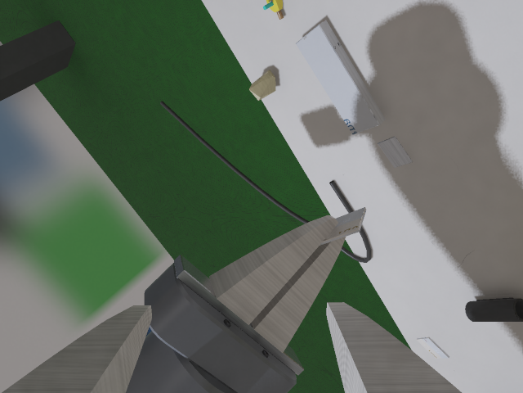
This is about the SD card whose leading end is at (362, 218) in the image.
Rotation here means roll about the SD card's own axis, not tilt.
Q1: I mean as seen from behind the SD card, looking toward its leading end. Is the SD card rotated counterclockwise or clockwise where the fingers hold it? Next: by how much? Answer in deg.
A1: counterclockwise, 12.5°

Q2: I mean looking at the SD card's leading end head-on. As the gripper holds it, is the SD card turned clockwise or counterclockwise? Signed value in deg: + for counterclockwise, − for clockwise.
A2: -12.5

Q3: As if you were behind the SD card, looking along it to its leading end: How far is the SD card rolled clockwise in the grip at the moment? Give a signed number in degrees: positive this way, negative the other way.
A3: -12.5

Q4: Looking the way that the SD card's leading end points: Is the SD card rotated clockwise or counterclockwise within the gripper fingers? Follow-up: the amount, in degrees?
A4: counterclockwise, 12.5°
